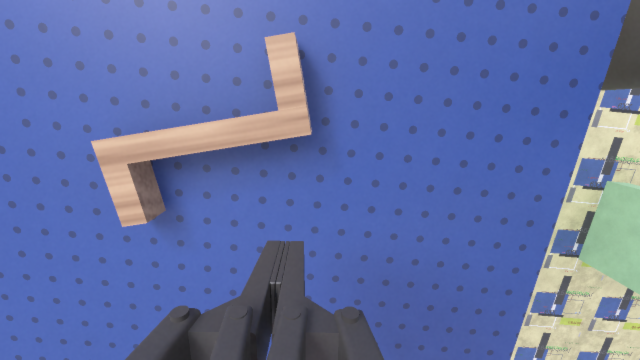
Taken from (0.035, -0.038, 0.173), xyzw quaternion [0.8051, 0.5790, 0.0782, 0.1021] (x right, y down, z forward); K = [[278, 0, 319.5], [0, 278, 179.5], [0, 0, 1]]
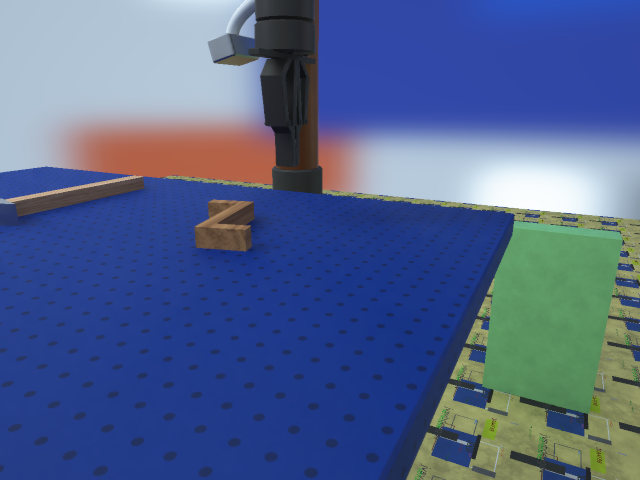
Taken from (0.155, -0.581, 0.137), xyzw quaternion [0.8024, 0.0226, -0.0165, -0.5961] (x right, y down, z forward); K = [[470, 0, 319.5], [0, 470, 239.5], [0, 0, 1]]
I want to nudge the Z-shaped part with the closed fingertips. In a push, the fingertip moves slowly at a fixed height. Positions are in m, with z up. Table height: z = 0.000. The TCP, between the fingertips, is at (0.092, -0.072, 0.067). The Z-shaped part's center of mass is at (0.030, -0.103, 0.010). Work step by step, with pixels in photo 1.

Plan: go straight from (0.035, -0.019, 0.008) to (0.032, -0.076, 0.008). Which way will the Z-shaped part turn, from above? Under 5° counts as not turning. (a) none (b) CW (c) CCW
Center of mass: (208, 135)
Path: (350, 96) to (253, 123)
The line of the push goes through the center of mass.
That leaves almost no lever to turn it.
Answer: a
